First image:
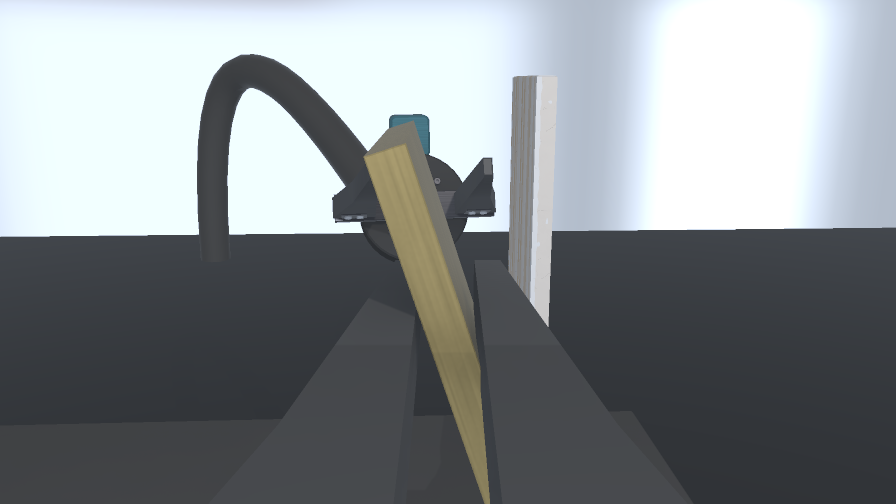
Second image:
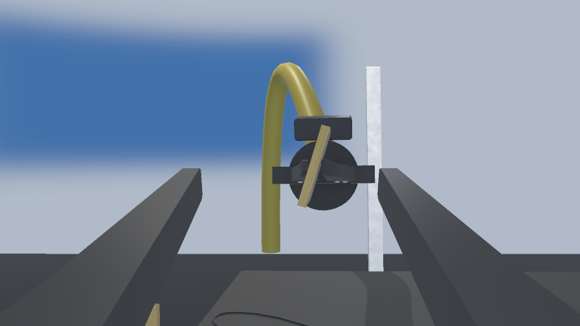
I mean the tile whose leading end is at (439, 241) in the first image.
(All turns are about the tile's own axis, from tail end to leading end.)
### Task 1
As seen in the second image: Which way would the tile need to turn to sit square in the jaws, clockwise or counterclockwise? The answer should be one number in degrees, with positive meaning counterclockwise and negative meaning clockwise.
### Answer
17.8
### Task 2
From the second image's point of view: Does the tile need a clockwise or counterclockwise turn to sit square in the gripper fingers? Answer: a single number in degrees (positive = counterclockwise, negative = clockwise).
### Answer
17.8
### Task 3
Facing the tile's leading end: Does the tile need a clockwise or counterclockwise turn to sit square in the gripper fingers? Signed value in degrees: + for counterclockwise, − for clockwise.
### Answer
17.8
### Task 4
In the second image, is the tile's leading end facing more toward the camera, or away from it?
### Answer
Toward
